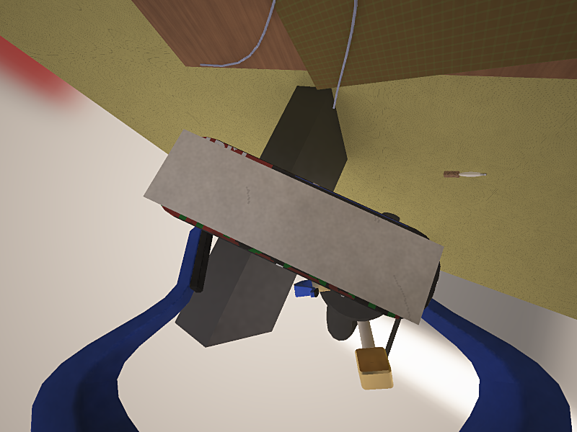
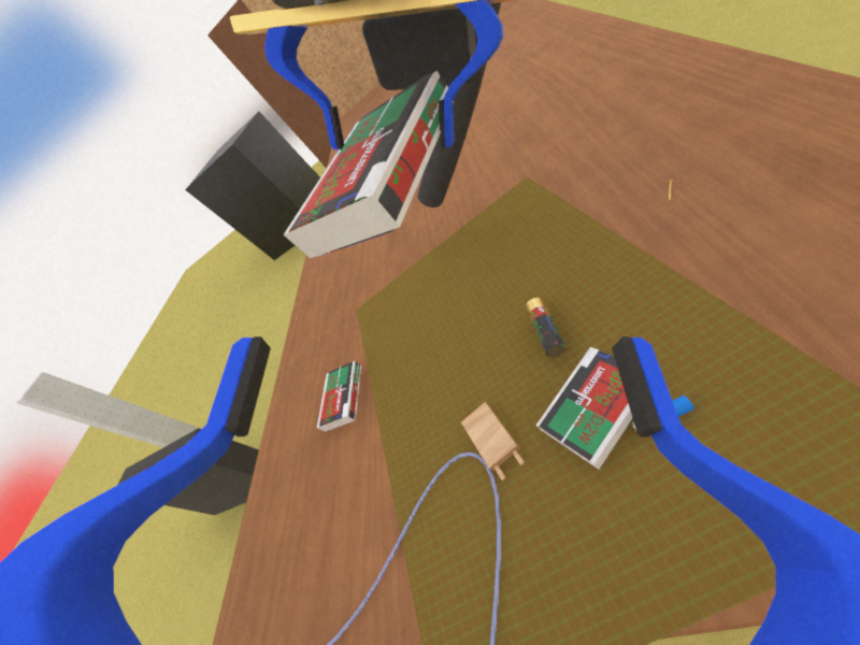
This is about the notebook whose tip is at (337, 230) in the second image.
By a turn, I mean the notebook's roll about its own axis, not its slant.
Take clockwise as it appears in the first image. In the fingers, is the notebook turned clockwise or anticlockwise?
clockwise
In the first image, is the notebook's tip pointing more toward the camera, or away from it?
away
